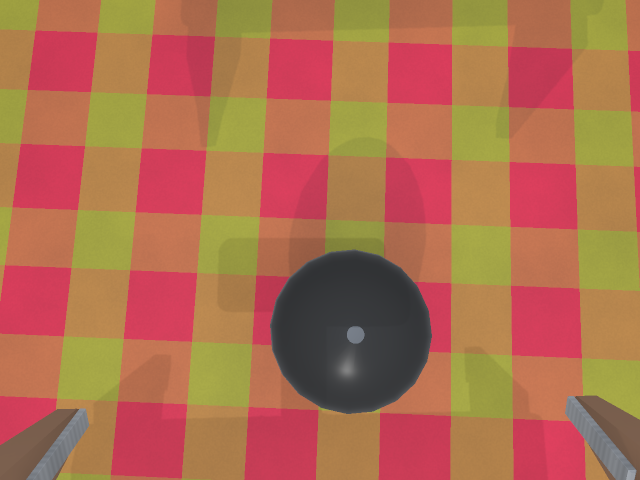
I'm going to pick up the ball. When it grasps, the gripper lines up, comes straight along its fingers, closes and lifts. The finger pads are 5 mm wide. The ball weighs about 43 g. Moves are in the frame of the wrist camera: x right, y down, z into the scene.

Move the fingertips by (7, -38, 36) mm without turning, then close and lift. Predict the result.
The fingers miss it, and close on air.
